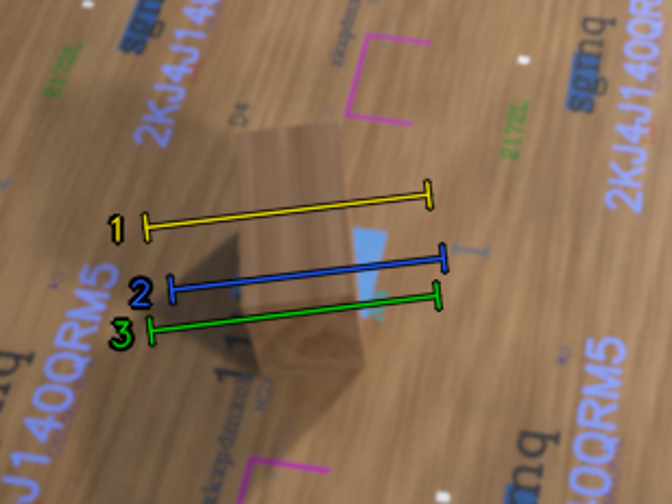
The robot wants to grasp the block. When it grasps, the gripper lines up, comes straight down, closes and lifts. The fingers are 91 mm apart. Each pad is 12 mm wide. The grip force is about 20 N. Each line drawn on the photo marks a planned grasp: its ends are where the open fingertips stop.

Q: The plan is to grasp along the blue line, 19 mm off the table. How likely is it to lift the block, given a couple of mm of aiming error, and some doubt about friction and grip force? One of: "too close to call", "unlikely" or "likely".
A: likely
